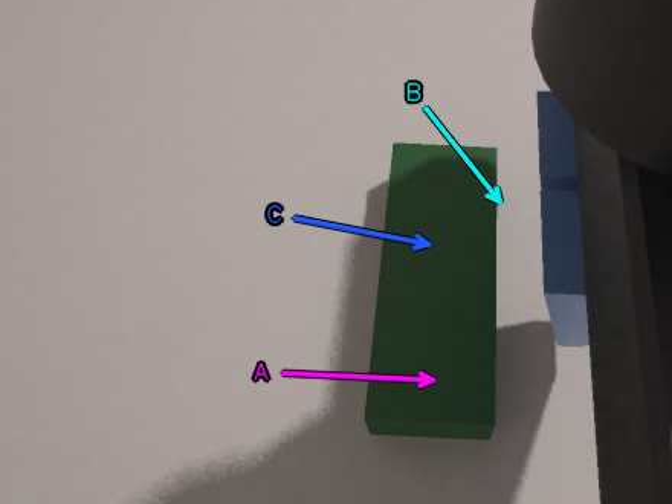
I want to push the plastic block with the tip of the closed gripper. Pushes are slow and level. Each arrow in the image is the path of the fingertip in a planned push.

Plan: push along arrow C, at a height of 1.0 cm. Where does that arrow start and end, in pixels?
From [294, 218] to [427, 244]

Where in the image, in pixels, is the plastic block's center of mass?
[438, 281]

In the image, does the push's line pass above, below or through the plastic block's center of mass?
Above it

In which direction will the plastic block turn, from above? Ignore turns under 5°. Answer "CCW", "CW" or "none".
CW
